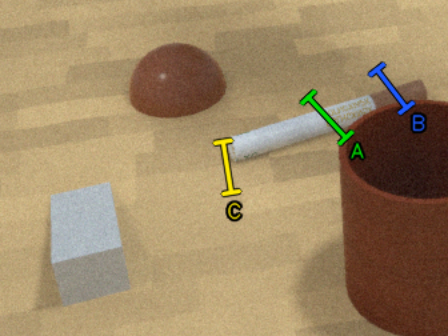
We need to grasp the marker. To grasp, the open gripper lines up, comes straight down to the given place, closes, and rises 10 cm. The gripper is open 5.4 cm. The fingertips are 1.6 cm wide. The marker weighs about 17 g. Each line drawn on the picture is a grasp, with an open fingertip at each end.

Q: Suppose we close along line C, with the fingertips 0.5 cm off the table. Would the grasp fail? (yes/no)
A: yes
